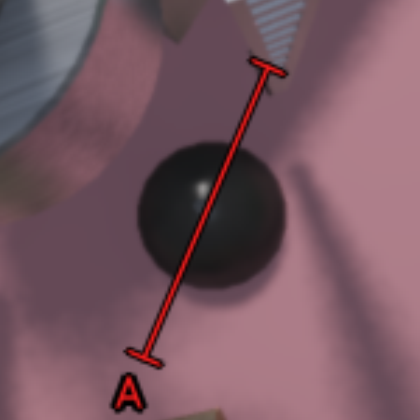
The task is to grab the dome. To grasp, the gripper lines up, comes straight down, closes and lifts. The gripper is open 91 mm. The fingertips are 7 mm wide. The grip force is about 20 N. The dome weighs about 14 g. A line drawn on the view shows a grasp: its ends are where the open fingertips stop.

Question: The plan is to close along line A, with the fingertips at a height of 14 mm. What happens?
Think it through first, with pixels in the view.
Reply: Open fingertips: (144, 357) and (267, 67)
Way in: clear.
The fingers overlap it by 8 mm from their tips.
They meet a corner or a slope.
That's too steep for friction to hold.
Answer: It slips out of the fingers as they lift.
